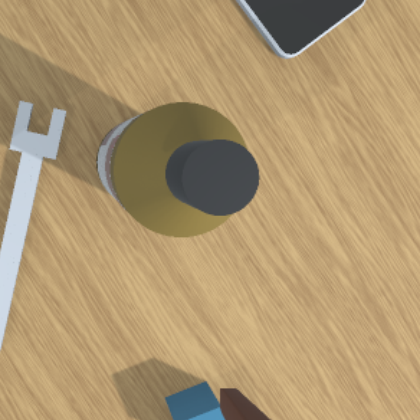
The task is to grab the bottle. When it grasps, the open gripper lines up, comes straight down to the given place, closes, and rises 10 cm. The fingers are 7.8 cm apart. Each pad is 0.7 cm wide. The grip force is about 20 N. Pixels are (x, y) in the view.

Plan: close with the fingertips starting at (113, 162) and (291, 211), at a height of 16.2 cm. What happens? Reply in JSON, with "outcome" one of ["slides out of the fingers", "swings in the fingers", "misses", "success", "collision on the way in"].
{"outcome": "success"}
